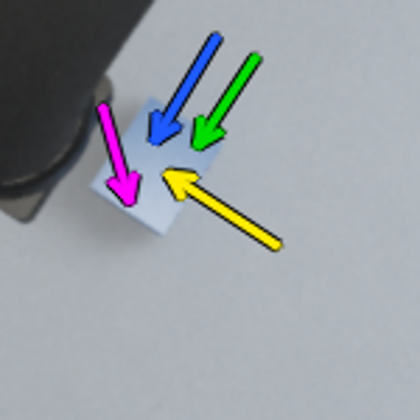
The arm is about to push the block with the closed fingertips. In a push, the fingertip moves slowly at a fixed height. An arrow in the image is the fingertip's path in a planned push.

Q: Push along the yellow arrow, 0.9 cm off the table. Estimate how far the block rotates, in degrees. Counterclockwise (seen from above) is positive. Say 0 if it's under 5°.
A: 0
